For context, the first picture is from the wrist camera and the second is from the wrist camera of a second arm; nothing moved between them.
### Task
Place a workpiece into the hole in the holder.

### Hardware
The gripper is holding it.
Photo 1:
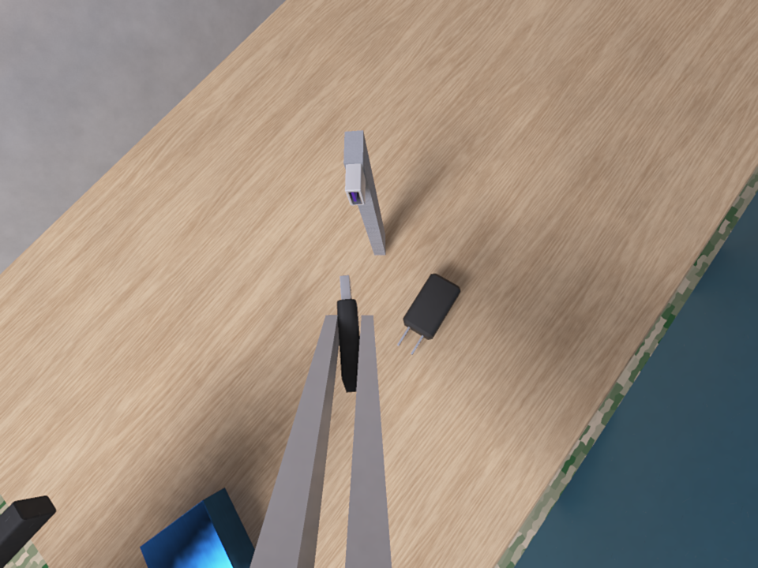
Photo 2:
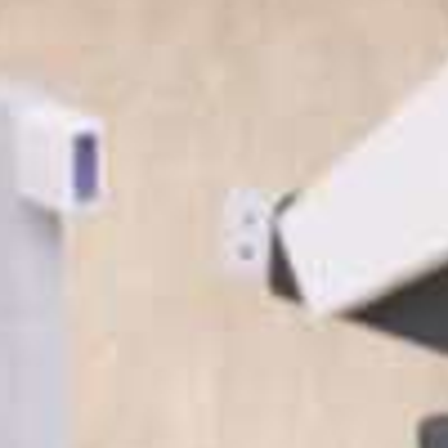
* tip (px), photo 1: (345, 278)
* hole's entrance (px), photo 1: (355, 198)
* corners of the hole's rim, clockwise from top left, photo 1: (348, 192), (358, 191), (361, 203), (352, 204)
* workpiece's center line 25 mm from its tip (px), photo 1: (349, 329)
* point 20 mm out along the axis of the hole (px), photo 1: (354, 233)
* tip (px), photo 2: (232, 226)
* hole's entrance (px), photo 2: (85, 168)
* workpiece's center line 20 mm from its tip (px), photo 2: (327, 256)
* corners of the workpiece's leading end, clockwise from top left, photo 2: (224, 189), (245, 186), (239, 261), (218, 265)
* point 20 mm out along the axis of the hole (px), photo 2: (155, 195)
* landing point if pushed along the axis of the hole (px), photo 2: (67, 163)
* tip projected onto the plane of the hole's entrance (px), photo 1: (347, 196)

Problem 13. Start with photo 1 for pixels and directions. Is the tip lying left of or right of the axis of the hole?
left

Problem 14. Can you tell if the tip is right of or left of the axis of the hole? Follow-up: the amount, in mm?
4.0 mm left

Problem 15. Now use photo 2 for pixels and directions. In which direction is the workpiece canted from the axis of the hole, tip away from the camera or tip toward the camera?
toward

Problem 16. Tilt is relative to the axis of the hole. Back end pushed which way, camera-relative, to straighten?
Toward the camera.
